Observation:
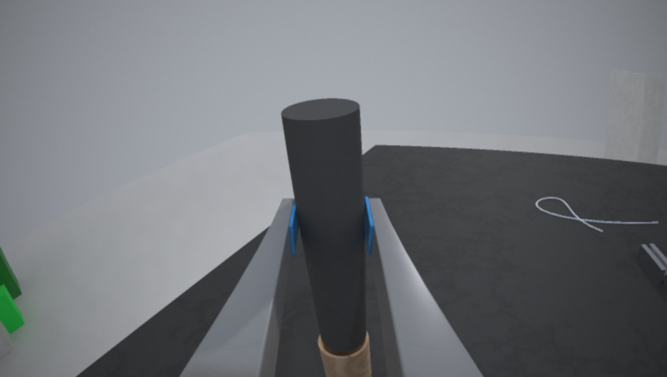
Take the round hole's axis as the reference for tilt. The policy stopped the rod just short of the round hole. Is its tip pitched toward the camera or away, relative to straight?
Its tip is pitched away from the camera.
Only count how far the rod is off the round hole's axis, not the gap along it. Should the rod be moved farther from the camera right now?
Yes
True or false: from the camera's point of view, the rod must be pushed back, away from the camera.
True
